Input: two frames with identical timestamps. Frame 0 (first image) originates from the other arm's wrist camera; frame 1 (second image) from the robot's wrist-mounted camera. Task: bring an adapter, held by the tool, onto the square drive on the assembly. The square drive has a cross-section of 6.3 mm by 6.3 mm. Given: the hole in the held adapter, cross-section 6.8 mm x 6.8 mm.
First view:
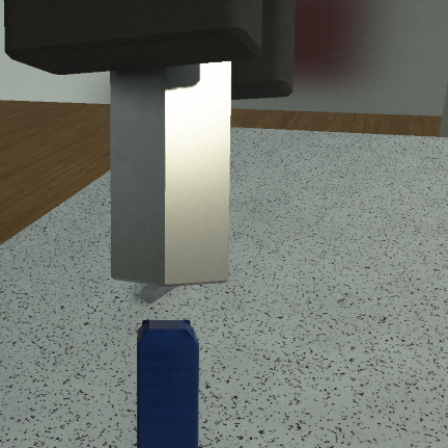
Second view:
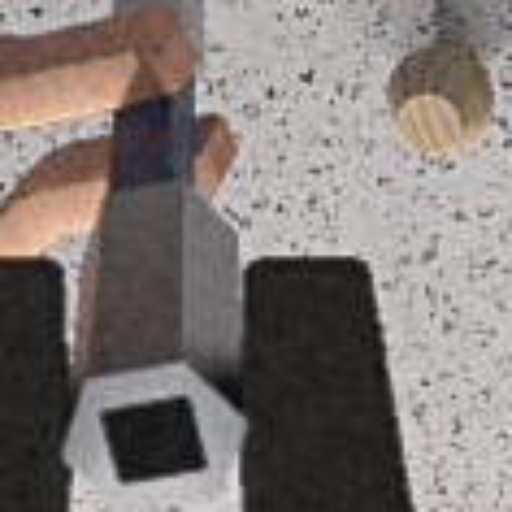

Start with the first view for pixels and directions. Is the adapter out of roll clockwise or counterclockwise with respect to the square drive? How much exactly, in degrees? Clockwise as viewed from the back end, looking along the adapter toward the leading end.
Clockwise, 9°

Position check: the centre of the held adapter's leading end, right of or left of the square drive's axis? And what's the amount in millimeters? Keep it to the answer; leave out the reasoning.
Right, 0.5 mm

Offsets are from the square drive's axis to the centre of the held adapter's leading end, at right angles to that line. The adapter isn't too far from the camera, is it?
Yes, it is.

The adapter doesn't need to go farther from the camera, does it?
No, it doesn't.
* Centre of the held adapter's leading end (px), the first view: [172, 276]
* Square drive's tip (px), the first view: [166, 324]
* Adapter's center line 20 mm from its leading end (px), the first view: [173, 85]
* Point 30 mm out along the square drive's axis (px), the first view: [168, 34]
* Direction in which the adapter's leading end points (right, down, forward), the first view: [0.00, 1.00, 0.08]
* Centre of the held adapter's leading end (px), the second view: [159, 245]
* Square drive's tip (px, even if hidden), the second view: [150, 215]
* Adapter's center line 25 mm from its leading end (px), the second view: [154, 406]
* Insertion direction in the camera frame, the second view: [0.00, -0.49, 0.87]
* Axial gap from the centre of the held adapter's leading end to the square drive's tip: 5.1 mm
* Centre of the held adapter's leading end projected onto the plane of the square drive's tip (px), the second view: [160, 218]
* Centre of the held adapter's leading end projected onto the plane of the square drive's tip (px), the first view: [172, 323]
